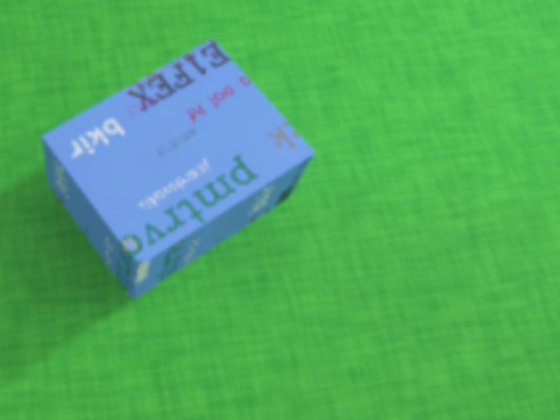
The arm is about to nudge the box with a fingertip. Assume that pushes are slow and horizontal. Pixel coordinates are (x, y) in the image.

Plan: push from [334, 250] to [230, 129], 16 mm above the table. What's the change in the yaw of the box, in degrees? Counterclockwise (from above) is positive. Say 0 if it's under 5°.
37
